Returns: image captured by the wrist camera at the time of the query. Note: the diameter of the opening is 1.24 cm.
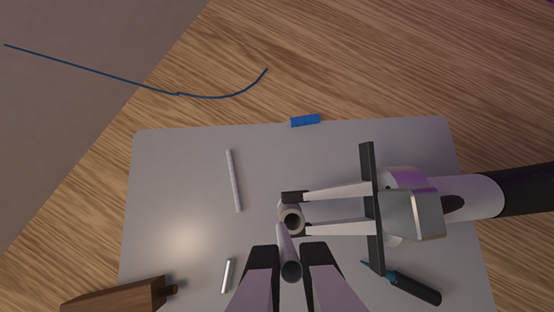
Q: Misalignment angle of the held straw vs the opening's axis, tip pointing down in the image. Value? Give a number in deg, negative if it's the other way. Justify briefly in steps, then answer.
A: Tip at (281, 226)
50 mm back along its center line: (285, 246)
If it were straight, that would be at (282, 256)
The difference has a component of 9.8 px up in the image
At about 2.4 px/mm, that's 9.8 / 2.4 = 4.1 mm
Its tail end leans asin(4.1 / 50) = 5° that way, so its tip points down in the image
So: 5

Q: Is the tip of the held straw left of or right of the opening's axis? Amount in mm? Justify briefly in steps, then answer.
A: Tip at (281, 226), opening at (292, 221)
Gap along the axis ≈ 11.5 mm
Pushed straight in, it lands at (280, 222)
Its miss has a component of 11.7 px left
Scale that way ≈ 1.39 px/mm
Offset = 11.7 / 1.39 = 8.4 mm
So: 8.4 mm left

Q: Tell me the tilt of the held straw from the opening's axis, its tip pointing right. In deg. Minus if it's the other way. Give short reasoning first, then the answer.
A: Tip at (281, 226)
50 mm back along its center line: (285, 246)
If it were straight, that would be at (282, 256)
The difference has a component of 3.3 px right
At about 2.32 px/mm, that's 3.3 / 2.32 = 1.4 mm
Its tail end leans asin(1.4 / 50) = 2° that way, so its tip points left
So: -2

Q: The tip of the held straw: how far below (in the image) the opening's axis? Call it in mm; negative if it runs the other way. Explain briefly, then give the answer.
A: Tip at (281, 226), opening at (292, 221)
Gap along the axis ≈ 11.5 mm
Pushed straight in, it lands at (280, 222)
Its miss has a component of 1.0 px down in the image
Scale that way ≈ 1.43 px/mm
Offset = 1.0 / 1.43 = 0.7 mm
So: 0.7

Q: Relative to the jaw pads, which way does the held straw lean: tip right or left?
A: Left
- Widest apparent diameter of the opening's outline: 18 px
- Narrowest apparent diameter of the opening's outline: 17 px
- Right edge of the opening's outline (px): (301, 221)
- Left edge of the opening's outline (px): (283, 221)
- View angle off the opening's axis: 13 degrees
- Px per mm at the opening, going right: 1.4
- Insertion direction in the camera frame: [0.01, 0.08, 1.00]
